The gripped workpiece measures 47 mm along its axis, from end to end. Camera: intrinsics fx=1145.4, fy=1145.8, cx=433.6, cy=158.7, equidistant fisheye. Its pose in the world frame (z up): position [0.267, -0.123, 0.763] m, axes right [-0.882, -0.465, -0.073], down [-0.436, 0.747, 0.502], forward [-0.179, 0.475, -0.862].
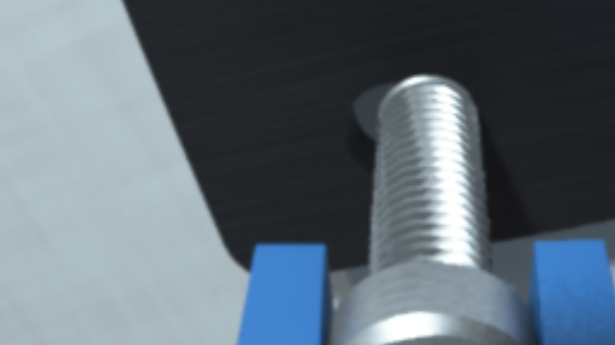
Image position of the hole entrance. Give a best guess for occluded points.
[400, 134]

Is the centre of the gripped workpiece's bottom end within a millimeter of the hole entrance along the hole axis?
Yes

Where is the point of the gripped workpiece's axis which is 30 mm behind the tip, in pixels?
[430, 277]

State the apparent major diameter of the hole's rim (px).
113 px

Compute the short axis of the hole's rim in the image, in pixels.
98 px

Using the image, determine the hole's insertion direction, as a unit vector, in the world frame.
[0.00, 0.00, -1.00]

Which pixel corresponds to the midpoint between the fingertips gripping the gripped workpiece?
[430, 297]

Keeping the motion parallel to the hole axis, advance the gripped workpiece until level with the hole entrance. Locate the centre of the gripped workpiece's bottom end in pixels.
[428, 114]

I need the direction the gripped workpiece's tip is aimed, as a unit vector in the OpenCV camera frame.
[-0.01, -0.54, 0.84]

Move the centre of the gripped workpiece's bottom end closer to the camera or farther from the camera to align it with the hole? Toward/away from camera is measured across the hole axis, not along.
Farther

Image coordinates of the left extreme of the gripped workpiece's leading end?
[379, 110]

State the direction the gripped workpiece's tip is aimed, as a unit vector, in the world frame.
[0.09, 0.00, -1.00]

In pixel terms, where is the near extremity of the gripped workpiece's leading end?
[436, 74]

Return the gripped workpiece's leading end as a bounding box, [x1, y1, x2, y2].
[379, 74, 476, 158]

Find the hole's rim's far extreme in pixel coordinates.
[391, 181]

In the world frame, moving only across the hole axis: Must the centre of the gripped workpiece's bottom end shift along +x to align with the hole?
Yes

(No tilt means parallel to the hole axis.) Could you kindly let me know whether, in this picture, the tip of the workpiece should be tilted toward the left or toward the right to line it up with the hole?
The tip should be tilted toward the right.

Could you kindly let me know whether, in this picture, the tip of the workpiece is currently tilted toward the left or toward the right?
The tip is tilted toward the left.

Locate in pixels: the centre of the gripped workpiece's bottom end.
[428, 117]

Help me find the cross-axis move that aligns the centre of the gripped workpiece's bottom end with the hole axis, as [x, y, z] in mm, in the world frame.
[1.7, 4.0, 0.0]
